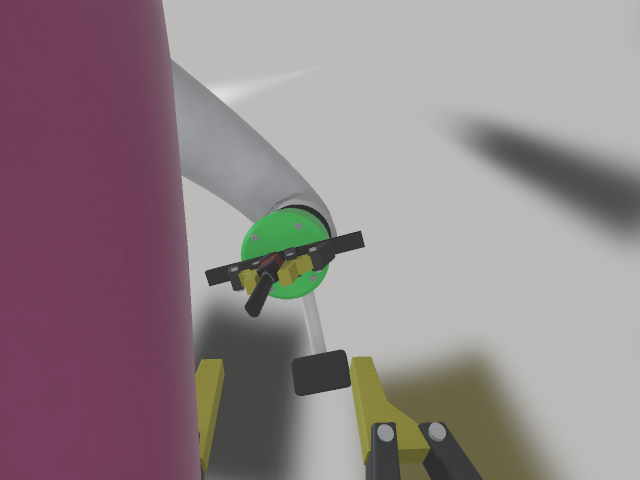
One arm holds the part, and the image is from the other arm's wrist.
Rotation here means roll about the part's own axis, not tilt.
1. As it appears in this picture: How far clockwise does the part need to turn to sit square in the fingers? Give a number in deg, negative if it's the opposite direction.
17
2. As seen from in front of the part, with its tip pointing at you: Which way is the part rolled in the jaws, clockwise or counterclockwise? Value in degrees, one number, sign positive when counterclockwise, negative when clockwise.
17
